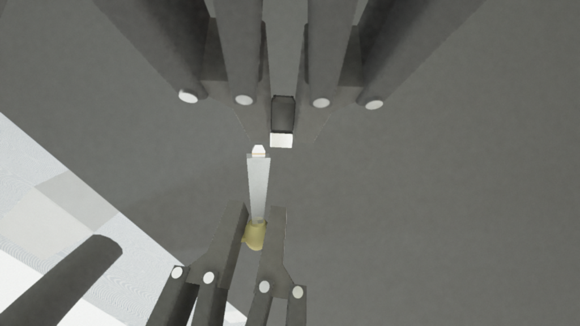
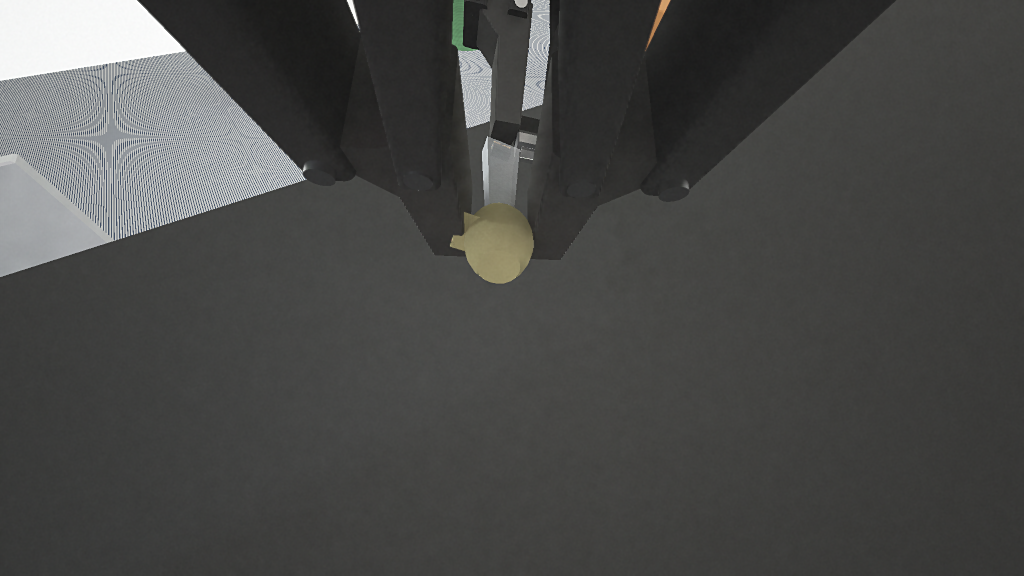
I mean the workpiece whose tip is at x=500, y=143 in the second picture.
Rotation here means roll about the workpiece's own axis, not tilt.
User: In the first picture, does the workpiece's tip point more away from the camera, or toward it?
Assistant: toward
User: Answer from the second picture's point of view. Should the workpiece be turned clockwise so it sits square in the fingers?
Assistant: no
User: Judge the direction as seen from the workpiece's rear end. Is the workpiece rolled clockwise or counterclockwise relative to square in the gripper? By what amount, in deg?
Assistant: 19 degrees clockwise
